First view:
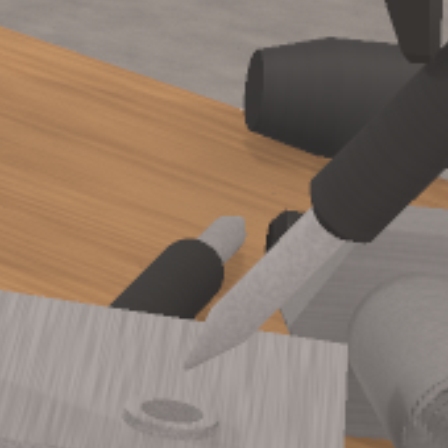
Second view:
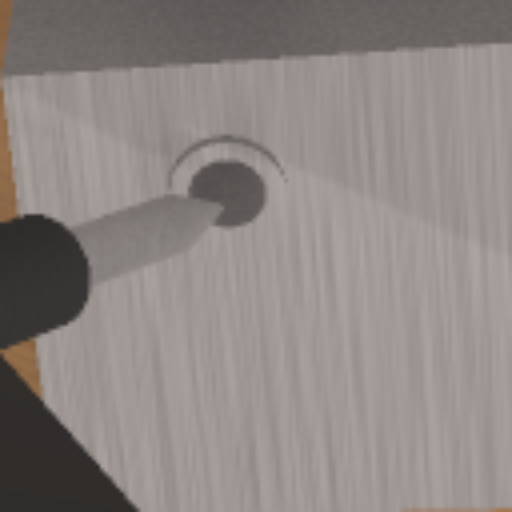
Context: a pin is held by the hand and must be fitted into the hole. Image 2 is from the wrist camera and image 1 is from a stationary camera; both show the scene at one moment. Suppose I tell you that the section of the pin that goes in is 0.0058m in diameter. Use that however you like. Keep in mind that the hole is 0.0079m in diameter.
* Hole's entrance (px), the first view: (172, 411)
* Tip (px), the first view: (185, 368)
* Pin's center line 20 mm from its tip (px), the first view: (284, 268)
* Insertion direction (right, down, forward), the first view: [-0.16, 0.95, 0.25]
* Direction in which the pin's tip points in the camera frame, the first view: [-0.62, 0.64, 0.45]
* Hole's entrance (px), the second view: (227, 194)
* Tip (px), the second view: (219, 207)
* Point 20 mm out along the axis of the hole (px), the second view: (234, 292)
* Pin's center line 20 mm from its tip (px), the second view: (110, 246)
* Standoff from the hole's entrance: 6.6 mm
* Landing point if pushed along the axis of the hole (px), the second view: (217, 177)
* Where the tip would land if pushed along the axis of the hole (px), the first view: (177, 417)

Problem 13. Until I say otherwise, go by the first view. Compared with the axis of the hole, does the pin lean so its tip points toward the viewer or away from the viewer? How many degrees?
18° away

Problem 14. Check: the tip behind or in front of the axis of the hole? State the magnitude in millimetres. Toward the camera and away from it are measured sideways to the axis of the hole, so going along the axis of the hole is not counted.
2.0 mm in front

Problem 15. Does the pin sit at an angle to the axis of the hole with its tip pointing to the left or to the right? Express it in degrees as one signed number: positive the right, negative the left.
-30

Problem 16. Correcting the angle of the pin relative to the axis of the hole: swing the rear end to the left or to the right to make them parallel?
Left

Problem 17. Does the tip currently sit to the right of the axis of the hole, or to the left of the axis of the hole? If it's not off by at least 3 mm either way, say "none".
none

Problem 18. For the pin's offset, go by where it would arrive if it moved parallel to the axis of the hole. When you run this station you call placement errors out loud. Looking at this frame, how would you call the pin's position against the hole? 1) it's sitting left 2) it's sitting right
2
